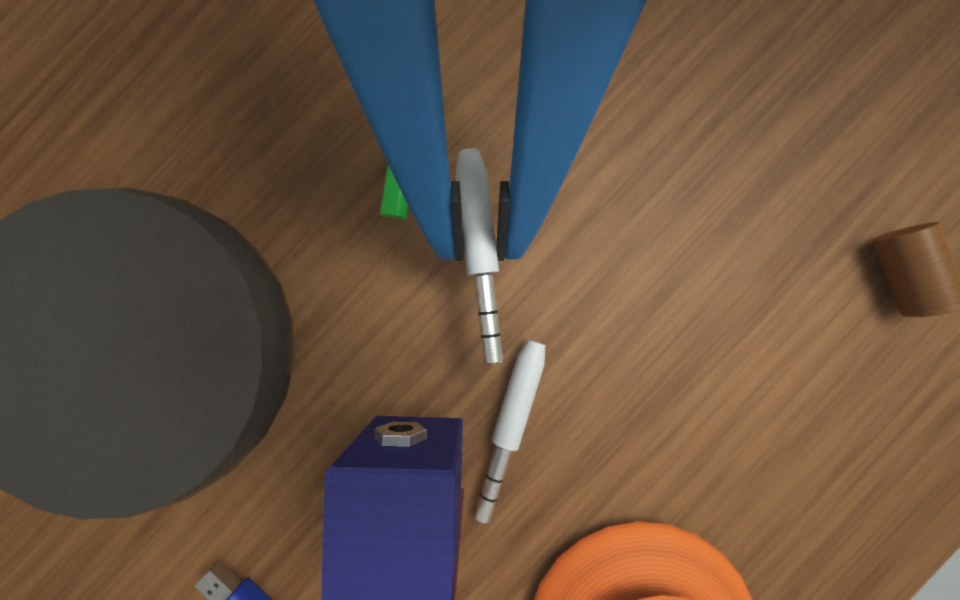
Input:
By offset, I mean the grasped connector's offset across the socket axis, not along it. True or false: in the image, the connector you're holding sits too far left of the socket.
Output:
False
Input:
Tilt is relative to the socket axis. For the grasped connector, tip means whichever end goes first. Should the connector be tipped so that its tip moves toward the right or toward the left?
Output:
Its tip should move toward the left.
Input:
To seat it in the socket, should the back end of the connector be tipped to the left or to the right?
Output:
right
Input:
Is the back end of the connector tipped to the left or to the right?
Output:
left
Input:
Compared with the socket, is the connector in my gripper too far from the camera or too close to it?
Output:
It's too far from the camera.
